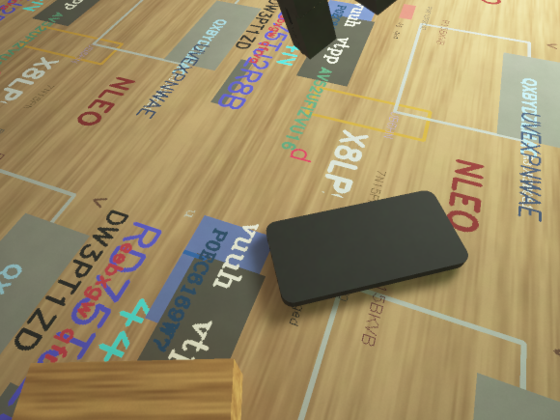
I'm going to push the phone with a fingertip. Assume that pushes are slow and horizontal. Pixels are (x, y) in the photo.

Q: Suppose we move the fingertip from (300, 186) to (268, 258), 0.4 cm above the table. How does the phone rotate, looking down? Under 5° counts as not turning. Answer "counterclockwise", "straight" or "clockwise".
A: counterclockwise

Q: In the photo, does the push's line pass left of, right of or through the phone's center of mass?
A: Left of it

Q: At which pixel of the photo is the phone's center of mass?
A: (363, 244)
